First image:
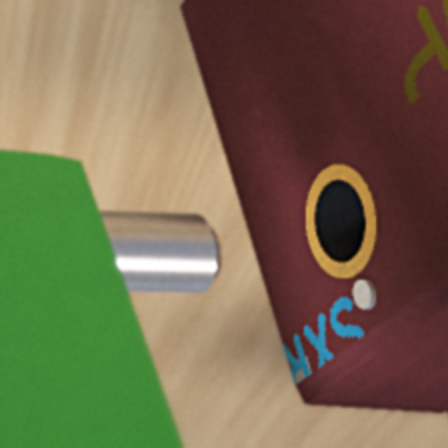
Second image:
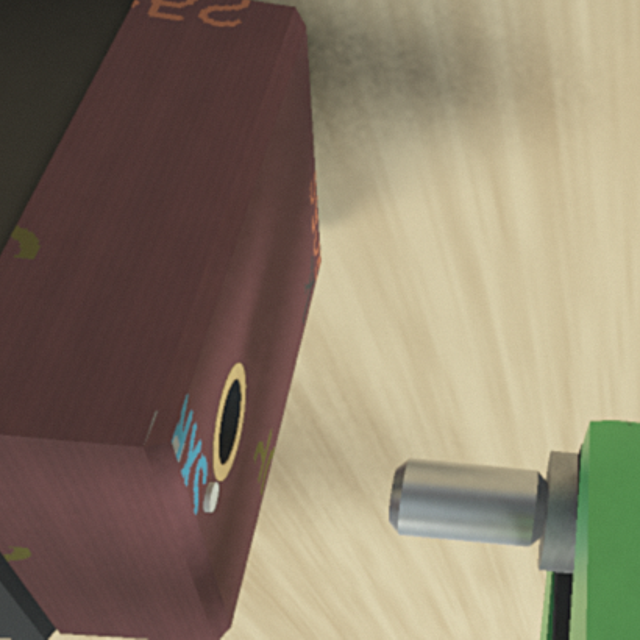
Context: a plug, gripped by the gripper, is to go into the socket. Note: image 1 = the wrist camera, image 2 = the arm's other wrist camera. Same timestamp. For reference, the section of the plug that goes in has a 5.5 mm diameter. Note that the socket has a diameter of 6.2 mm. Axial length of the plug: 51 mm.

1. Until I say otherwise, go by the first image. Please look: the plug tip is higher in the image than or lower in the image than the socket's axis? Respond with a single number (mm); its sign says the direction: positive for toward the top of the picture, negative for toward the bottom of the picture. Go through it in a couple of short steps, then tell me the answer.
Leading end at (208, 253), socket at (339, 220)
Gap along the axis ≈ 12.3 mm
Pushed straight in, it lands at (365, 266)
Its miss has a component of 43.5 px toward the bottom of the picture
Scale that way ≈ 13.81 px/mm
Offset = 43.5 / 13.81 = 3.1 mm
Answer: -3.1
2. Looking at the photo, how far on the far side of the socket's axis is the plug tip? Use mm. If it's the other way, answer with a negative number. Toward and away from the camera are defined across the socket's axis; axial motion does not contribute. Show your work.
The first image: leading end at (208, 253), socket at (339, 220)
The second image: leading end at (393, 494), socket at (229, 421)
Let g be the gap along the axis, d the offset away from the first image's camera, and s the offset downward in the first image
s ≈ 3.1 mm
In the first image it looks 8.4 mm out along the axis: 0.82 g + 0.57 d - 0.01 s = 8.4
In the second image it looks 4.1 mm across the axis (down is positive): -0.86 d + 0.51 s = 4.1
Solving: g = 12.3 mm, d = -2.9 mm
Answer: -2.9
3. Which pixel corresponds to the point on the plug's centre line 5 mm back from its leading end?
(141, 251)
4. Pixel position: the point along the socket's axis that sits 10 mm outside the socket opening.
(217, 209)
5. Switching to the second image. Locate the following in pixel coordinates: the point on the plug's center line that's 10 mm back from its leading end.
(531, 508)
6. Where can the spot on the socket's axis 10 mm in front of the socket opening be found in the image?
(369, 434)
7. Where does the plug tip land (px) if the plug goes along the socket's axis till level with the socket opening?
(216, 480)
